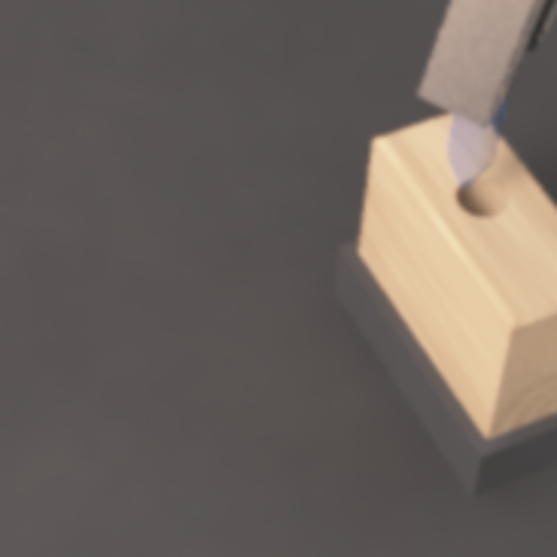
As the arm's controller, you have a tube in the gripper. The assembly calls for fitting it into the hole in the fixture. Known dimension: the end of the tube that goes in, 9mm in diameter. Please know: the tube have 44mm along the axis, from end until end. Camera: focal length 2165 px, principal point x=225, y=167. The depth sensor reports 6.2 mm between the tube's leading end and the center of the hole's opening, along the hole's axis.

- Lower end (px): x=464, y=183
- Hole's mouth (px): x=481, y=197
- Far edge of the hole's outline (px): x=485, y=178
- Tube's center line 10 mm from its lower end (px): x=472, y=146
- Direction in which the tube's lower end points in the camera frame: [-0.07, 0.71, 0.71]
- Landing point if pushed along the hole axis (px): x=460, y=205
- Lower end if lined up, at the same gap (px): x=486, y=176
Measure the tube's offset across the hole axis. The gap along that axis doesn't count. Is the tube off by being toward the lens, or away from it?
Toward the lens, 3.0 mm.
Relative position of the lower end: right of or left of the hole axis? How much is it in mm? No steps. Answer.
Left, 3.8 mm
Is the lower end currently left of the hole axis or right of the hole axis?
Left
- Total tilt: 3°
